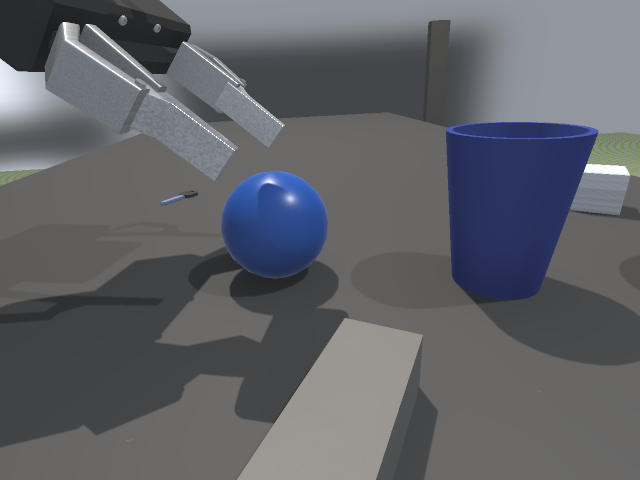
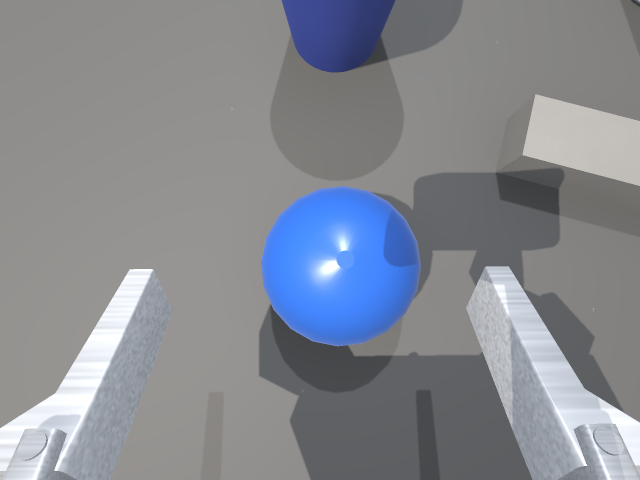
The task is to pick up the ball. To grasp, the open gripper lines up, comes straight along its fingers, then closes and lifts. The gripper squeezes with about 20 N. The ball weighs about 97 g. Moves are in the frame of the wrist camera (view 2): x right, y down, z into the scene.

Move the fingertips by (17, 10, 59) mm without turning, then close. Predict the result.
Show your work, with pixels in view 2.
Open fingertips: (257, 294) and (456, 292)
Their height above the table: 21 mm
Way in: clear.
The fingers overlap it by 31 mm from their tips.
Width at the pads: 63 mm
Once gripped, the pads press on it about 10° from head-on.
Weight: about 97 g
Center of mass: (339, 265)
The pads can hold that.
Answer: It's held firmly, and lifts cleanly.

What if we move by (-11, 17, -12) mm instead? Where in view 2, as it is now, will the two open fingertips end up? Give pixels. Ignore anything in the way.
(100, 360) and (451, 357)
